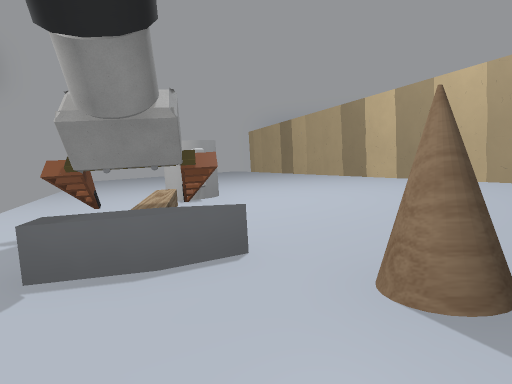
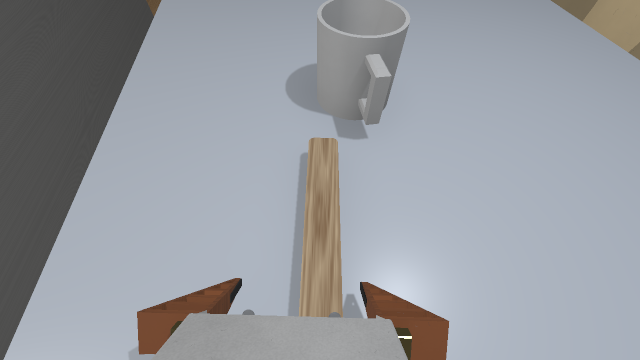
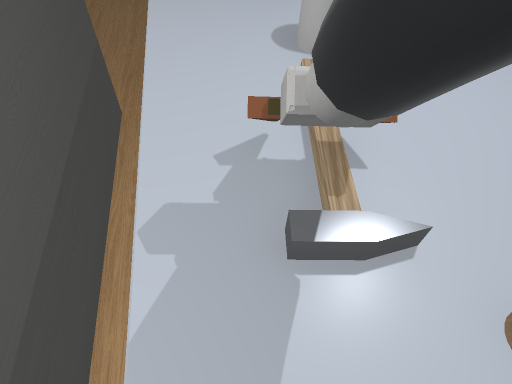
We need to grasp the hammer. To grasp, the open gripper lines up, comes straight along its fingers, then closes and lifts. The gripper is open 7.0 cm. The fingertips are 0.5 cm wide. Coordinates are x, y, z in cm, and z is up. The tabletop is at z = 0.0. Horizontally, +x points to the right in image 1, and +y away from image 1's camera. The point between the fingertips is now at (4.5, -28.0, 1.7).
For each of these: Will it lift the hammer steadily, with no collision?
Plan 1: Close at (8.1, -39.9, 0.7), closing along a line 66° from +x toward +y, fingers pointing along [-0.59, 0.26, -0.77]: Yes.
